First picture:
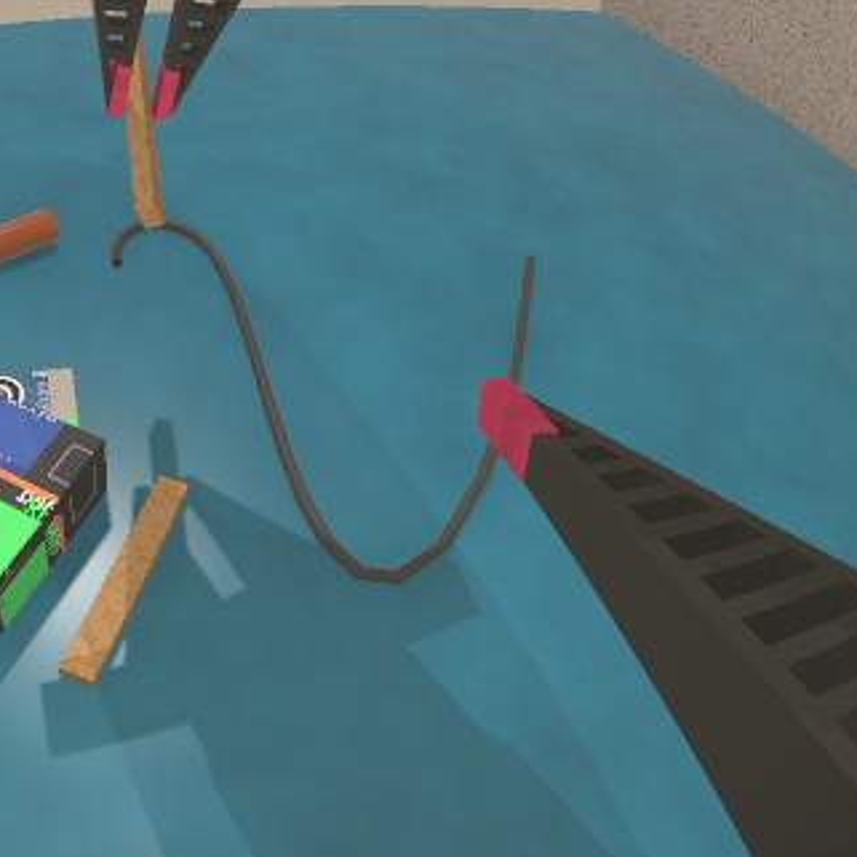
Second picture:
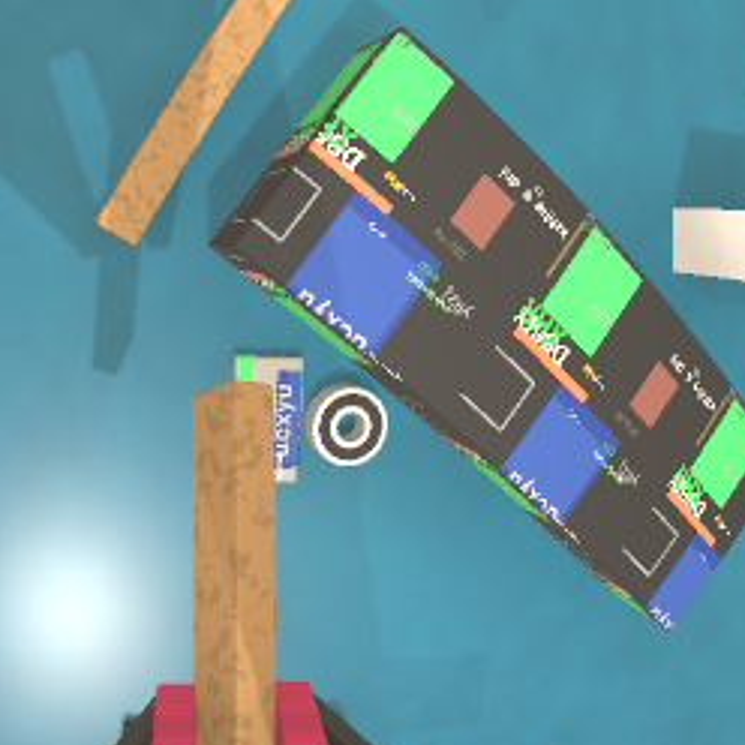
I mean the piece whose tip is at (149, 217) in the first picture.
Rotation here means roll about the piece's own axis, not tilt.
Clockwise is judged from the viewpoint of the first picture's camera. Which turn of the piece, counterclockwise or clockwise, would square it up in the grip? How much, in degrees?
clockwise, 30.8 deg
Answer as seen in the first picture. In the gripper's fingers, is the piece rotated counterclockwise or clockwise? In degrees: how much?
counterclockwise, 30.8 deg
